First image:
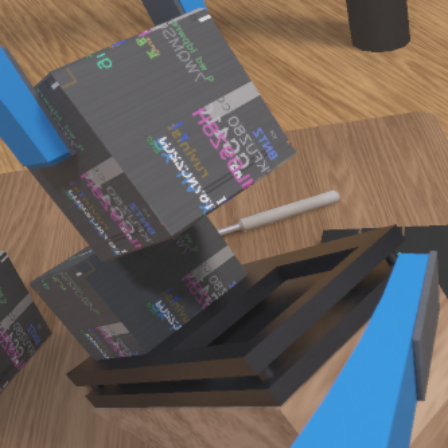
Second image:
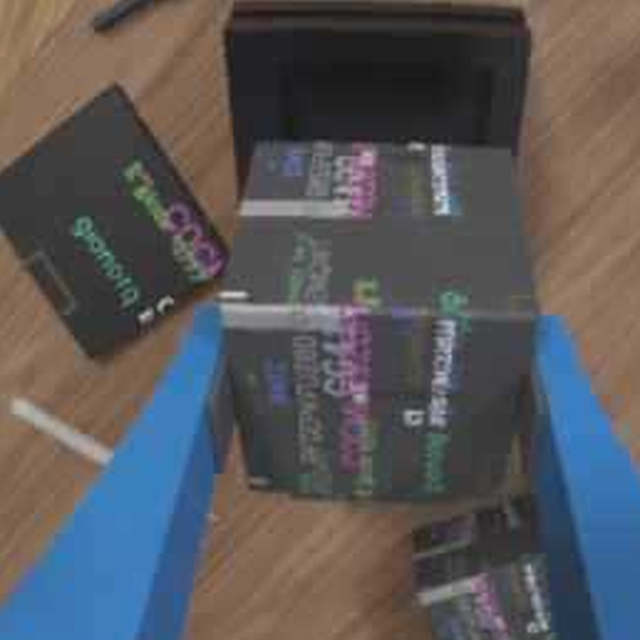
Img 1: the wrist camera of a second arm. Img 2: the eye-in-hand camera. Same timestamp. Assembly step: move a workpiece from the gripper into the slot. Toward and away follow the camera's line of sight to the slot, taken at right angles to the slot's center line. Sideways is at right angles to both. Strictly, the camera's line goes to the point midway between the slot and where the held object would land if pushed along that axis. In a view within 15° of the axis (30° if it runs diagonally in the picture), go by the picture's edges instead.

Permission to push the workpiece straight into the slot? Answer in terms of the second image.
Yes. It's lined up and straight, so push it straight in.
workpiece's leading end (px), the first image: [200, 208]
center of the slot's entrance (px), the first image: [264, 298]
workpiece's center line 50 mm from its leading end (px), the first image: [106, 76]
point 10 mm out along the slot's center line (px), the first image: [248, 276]
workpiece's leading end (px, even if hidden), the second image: [381, 241]
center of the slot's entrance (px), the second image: [383, 153]
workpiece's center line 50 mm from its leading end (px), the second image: [376, 400]
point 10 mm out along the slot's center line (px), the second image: [382, 173]
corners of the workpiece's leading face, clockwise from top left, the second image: [261, 143], [505, 150], [481, 325], [276, 319]
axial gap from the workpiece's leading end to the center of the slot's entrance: 38.9 mm
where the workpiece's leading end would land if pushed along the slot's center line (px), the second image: [383, 153]
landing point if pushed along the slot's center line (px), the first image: [264, 298]
